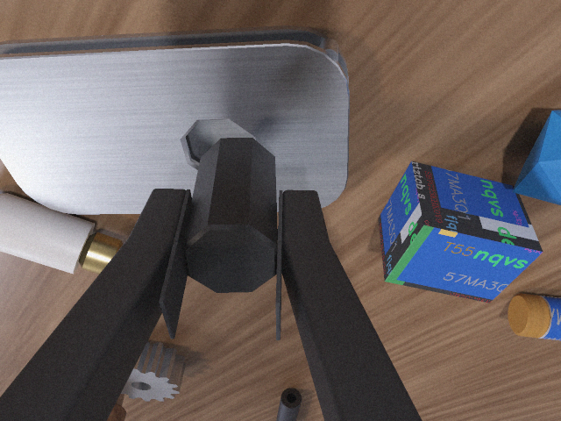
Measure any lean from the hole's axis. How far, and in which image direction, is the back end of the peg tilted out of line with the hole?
3.6° to the right

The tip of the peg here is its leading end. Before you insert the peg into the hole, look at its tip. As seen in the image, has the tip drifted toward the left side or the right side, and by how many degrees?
The left side, 3.6 degrees

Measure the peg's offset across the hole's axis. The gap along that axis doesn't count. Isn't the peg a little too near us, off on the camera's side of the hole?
Yes

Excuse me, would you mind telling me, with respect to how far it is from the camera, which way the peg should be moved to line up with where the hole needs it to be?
Farther from the camera

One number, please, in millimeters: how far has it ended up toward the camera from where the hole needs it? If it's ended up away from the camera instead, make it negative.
+5 mm

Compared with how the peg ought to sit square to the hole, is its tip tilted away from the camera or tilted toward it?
Away from the camera

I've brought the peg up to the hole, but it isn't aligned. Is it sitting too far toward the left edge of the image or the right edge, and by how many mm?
The right edge, 6 mm
